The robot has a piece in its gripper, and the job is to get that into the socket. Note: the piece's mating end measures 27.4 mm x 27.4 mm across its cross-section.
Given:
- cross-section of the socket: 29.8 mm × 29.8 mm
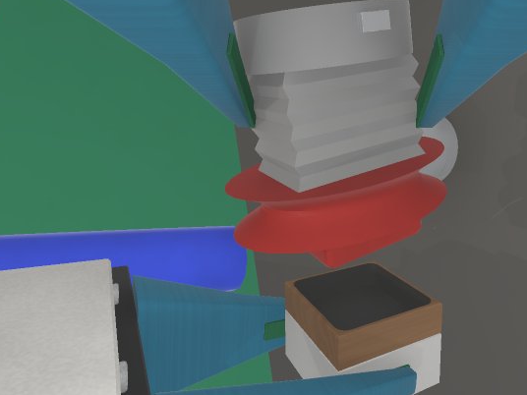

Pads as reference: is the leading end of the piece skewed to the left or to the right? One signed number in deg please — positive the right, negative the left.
7
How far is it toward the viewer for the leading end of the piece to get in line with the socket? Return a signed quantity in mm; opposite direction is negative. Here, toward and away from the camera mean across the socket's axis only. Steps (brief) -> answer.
Leading end at [349, 231], socket at [359, 291]
Gap along the axis ≈ 20.1 mm
Pushed straight in, it lands at [348, 304]
Its miss has a component of 13.0 px toward the viewer
Scale that way ≈ 1.81 px/mm
Offset = 13.0 / 1.81 = 7.2 mm
Final answer: -7.2
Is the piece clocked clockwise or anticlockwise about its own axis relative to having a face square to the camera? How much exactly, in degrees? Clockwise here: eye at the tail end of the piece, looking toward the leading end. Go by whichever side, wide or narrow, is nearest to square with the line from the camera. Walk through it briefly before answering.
Across its leading end, its midline runs from [304, 248] to [388, 216]
Square to the camera, that would run from [299, 238] to [398, 225]
So it's rolled about 29° anticlockwise
Final answer: Anticlockwise, 29°
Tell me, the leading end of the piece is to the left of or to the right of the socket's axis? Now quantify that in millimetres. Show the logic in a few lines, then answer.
Leading end at [349, 231], socket at [359, 291]
Gap along the axis ≈ 20.1 mm
Pushed straight in, it lands at [348, 304]
Its miss has a component of 11.0 px to the left
Scale that way ≈ 3.64 px/mm
Offset = 11.0 / 3.64 = 3.0 mm
Final answer: Left, 3.0 mm
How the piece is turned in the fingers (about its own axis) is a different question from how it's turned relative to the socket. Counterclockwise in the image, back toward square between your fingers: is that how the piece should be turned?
No
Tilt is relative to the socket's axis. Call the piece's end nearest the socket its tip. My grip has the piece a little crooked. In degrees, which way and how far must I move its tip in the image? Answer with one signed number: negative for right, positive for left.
7°
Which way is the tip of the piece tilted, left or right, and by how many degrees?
Right, 7 degrees
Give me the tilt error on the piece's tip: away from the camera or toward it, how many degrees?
Away from the camera, 6°
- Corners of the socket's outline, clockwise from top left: [290, 282], [373, 261], [435, 301], [340, 333]
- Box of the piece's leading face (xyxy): [283, 204, 420, 269]
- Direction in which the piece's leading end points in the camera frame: [0.12, 0.97, 0.23]
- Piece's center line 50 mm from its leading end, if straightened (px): [350, 35]
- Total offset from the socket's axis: 7.8 mm
